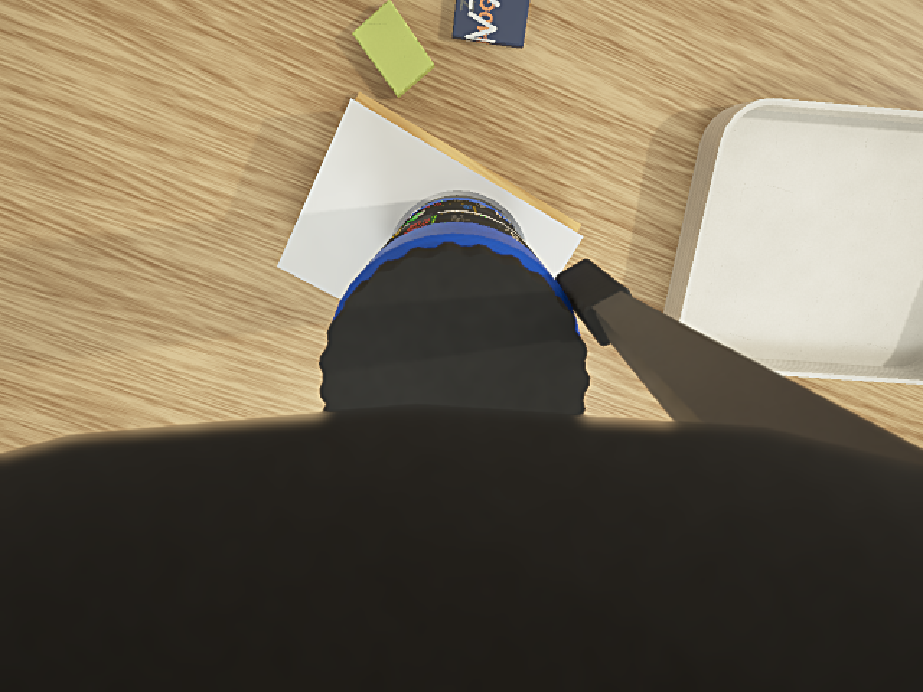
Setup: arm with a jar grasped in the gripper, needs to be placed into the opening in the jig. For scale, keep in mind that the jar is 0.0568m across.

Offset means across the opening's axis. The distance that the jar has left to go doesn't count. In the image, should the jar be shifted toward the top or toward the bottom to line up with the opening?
Toward the bottom

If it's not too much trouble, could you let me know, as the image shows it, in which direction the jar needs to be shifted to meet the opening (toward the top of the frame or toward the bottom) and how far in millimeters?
Toward the bottom of the frame, 1.0 mm

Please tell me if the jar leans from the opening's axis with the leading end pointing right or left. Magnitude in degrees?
0°

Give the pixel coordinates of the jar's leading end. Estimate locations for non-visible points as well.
(457, 265)

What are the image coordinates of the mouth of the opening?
(457, 264)

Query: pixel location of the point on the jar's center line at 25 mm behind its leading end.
(456, 277)

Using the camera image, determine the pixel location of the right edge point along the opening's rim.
(524, 264)

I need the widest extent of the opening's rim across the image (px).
133

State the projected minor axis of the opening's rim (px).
132

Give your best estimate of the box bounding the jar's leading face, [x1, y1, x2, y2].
[396, 202, 517, 323]

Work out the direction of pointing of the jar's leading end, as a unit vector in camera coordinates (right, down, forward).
[0.00, -0.35, 0.94]

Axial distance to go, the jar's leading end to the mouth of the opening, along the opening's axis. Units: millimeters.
Can't tell exactly when looking along the axis: probably 0 to 20 mm. A side view would help.

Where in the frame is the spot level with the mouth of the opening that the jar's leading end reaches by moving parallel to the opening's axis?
(457, 262)

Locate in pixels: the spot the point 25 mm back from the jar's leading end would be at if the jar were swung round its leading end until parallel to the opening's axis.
(457, 277)
